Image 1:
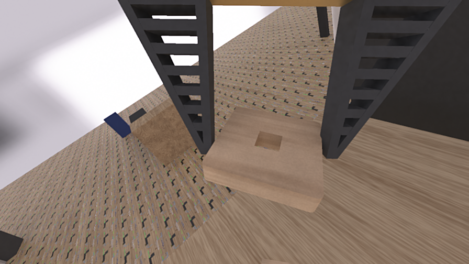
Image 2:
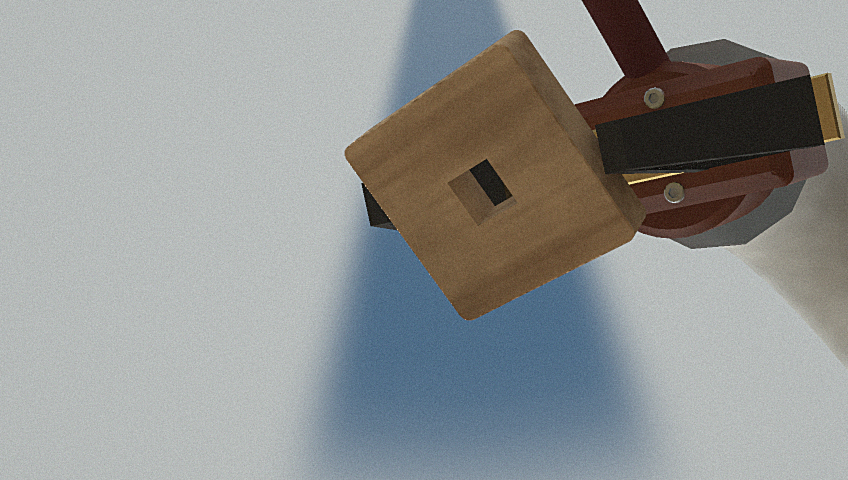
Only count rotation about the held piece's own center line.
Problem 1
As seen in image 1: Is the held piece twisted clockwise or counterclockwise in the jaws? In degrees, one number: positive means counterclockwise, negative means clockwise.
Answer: -16

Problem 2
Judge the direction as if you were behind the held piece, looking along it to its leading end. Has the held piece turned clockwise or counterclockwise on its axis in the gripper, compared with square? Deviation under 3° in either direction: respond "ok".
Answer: clockwise

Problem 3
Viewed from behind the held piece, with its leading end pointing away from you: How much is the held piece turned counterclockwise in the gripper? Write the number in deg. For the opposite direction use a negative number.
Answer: -16
